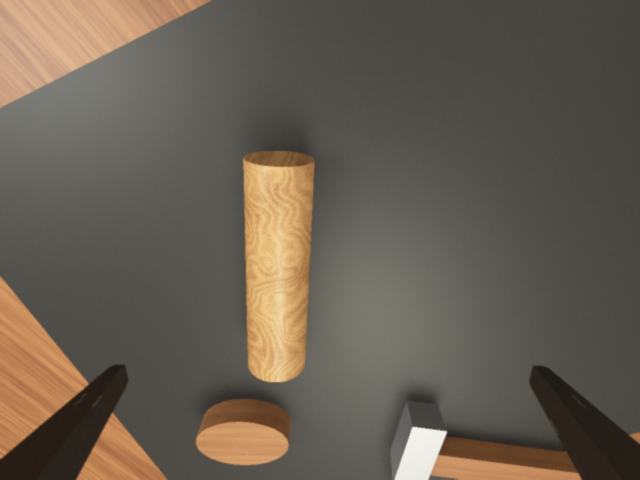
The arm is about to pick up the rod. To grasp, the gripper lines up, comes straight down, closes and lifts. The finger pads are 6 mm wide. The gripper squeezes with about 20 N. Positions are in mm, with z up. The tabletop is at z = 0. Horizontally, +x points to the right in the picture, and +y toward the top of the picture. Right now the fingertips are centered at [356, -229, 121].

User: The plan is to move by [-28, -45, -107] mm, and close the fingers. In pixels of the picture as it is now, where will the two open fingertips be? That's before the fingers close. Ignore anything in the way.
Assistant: [180, 297] and [365, 297]

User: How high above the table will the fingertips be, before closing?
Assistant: 14 mm

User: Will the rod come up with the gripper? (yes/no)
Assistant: yes

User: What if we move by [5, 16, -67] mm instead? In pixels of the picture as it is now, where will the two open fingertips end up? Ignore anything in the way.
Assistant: [210, 214] and [470, 214]

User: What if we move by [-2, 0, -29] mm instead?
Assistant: [162, 306] and [481, 306]
